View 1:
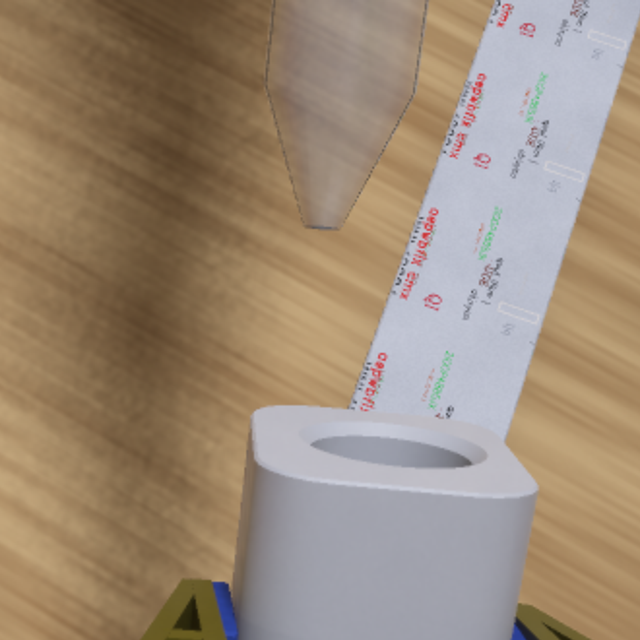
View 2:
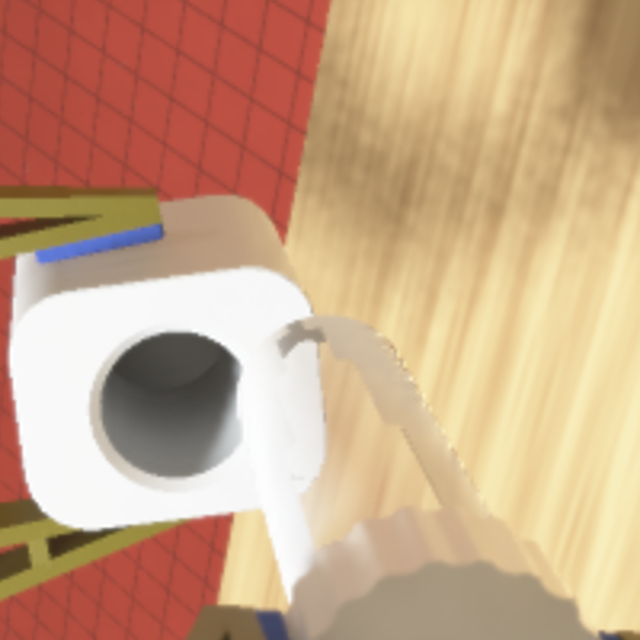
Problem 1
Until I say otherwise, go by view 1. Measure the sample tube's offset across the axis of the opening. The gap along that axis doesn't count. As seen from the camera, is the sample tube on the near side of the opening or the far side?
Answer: far
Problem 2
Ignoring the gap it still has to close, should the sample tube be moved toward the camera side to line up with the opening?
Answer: Yes
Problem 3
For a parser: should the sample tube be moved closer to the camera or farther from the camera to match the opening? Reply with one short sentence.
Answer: It should be moved closer to the camera.
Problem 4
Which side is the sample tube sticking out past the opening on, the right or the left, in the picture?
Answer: left
